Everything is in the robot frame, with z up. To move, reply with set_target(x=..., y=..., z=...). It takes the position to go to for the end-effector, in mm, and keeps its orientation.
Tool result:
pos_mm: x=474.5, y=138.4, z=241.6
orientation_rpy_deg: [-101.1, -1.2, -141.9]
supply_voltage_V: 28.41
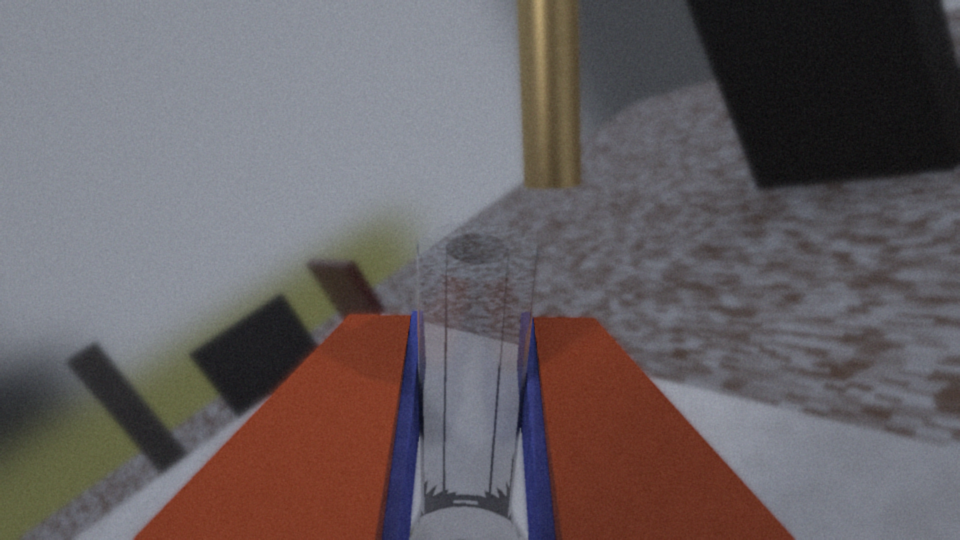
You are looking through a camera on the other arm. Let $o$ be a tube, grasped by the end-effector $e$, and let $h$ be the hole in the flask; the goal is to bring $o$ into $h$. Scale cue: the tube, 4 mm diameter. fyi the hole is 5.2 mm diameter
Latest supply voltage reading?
28.41 V
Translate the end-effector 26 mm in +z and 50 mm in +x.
set_target(x=524.5, y=138.4, z=267.6)
